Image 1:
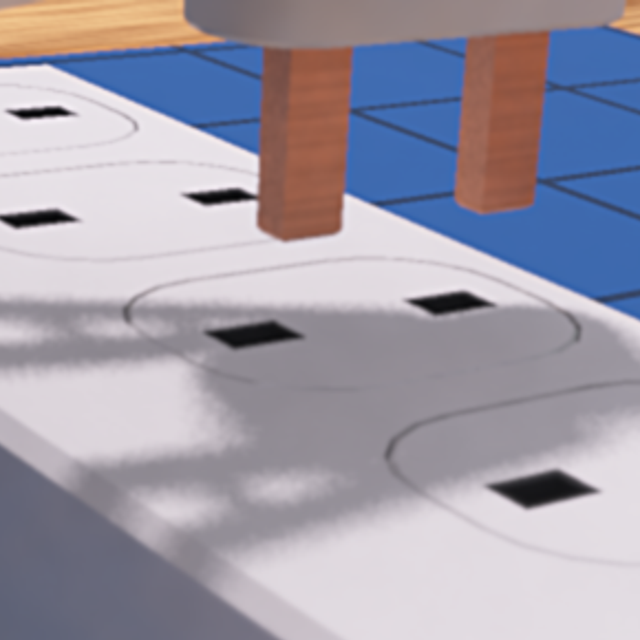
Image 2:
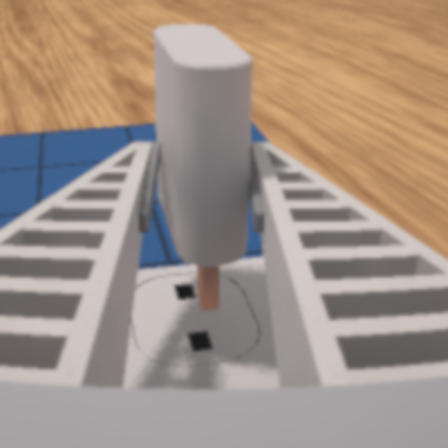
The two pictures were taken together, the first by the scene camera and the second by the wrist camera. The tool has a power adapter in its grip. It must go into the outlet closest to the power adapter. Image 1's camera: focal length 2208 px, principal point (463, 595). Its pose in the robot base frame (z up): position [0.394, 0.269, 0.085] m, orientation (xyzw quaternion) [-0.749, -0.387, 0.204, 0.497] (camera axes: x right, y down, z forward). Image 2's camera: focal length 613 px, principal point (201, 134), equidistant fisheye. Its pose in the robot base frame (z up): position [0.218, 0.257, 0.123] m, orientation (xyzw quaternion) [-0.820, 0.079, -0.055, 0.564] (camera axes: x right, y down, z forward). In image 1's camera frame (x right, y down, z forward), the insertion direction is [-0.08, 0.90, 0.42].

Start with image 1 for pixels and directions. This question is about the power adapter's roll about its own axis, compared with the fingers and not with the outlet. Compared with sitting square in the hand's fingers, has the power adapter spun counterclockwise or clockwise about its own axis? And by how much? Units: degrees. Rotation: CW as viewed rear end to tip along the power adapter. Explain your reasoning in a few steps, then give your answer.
Across its tip, its midline runs from (268, 238) to (519, 203)
Square in the fingers, that would run from (252, 229) to (537, 212)
So it's rolled about 12° counterclockwise
Final answer: 12° counterclockwise
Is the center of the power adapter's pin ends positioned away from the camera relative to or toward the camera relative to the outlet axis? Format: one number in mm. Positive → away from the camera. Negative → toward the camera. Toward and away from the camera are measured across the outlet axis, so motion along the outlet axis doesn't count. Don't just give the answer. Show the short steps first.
Image 1: tip at (399, 220), outlet at (355, 318)
Image 2: tip at (198, 279), outlet at (192, 314)
Let g be the gap along the axis, d the offset away from image 1's camera, and s the offset to the right in image 1
s ≈ 3.4 mm
In image 1 it looks 8.9 mm out along the axis: 0.95 g + 0.31 d = 8.9
In image 2 it looks 1.8 mm across the axis (right is positive): -0.89 d + 0.46 s = 1.8
Solving: g = 9.5 mm, d = -0.3 mm
Final answer: -0.3
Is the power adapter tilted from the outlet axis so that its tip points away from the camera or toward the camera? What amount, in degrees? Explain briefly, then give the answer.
If it were straight, the power adapter would be seen about 75° from end-on
It's seen about 75° from end-on
Its rear end leans 75 - 75 = 0°
Final answer: 0°
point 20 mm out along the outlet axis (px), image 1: (368, 99)
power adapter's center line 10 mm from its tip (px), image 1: (407, 108)
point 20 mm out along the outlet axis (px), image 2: (191, 251)
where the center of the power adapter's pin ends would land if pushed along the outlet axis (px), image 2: (198, 308)
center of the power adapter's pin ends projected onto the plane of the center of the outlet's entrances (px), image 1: (392, 321)
